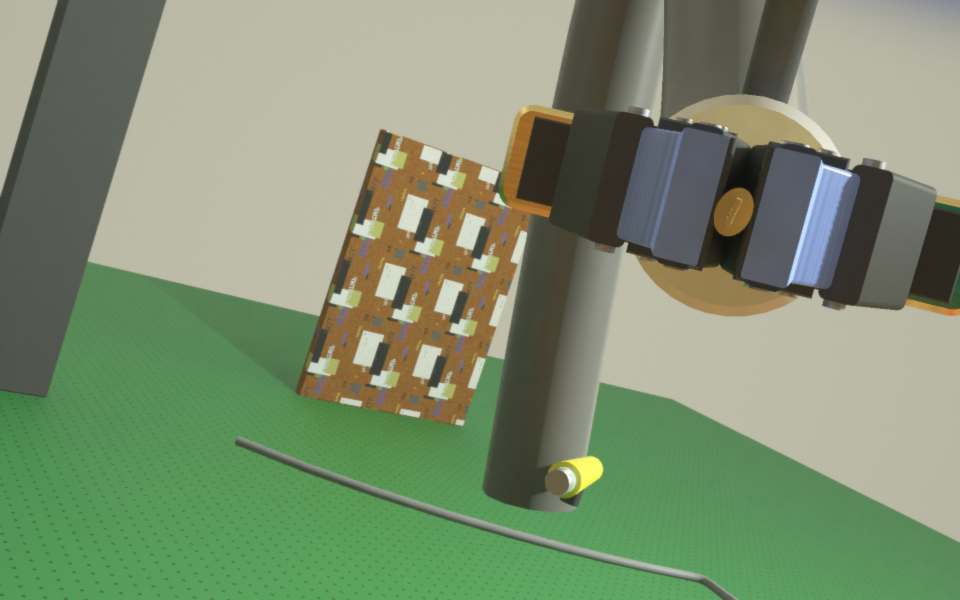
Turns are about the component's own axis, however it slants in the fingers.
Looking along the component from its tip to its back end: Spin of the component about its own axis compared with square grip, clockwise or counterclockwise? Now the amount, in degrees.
11° clockwise
